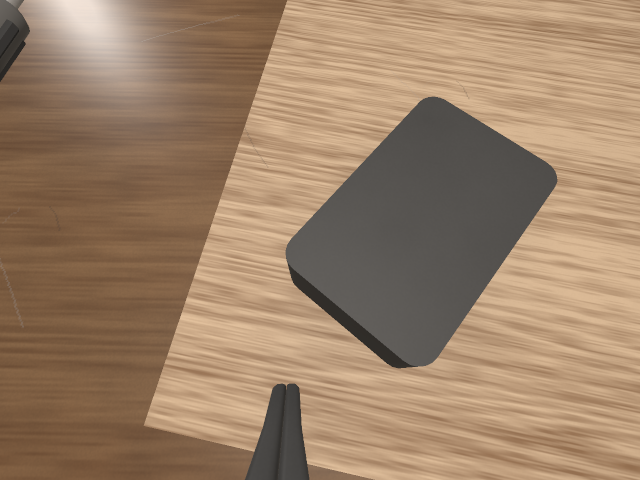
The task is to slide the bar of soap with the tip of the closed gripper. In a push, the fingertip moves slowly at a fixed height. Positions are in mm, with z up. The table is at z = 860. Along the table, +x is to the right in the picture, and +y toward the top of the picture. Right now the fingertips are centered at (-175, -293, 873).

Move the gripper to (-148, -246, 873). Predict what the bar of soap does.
It slides, and turns clockwise by about 5° (seen from above).

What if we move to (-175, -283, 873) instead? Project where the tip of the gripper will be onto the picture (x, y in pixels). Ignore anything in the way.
(287, 356)

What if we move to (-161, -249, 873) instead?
(327, 260)
